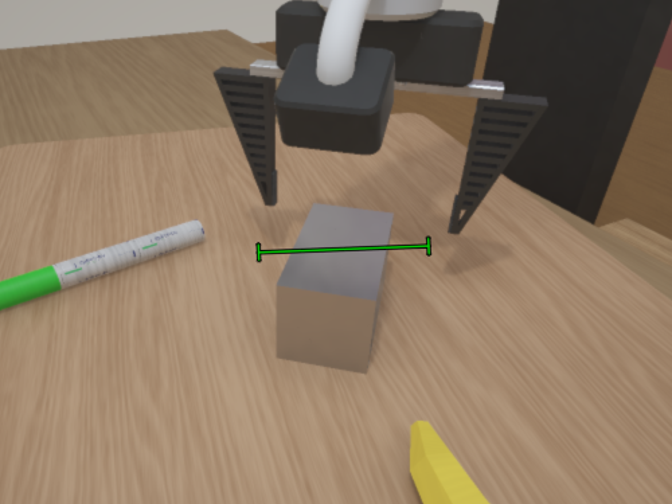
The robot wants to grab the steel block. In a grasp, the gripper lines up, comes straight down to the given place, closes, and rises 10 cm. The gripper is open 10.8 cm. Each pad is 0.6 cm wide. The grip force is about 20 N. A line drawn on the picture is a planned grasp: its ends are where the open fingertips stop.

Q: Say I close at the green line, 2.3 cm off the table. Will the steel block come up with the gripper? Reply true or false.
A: false
